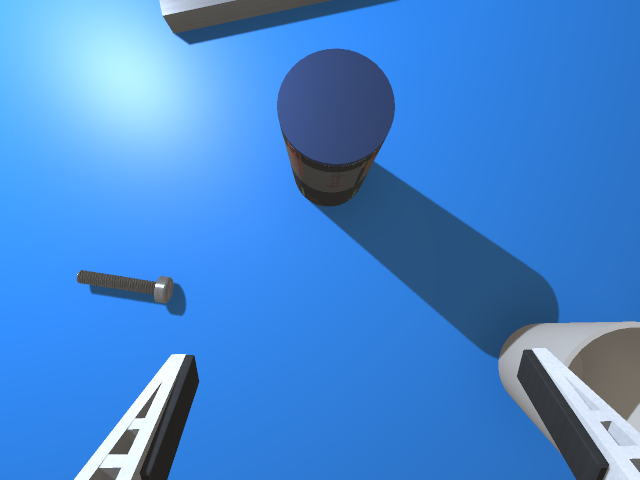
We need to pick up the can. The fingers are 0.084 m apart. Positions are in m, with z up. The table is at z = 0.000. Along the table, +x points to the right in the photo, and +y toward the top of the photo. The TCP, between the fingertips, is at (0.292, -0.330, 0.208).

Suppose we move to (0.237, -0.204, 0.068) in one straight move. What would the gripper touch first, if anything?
The can
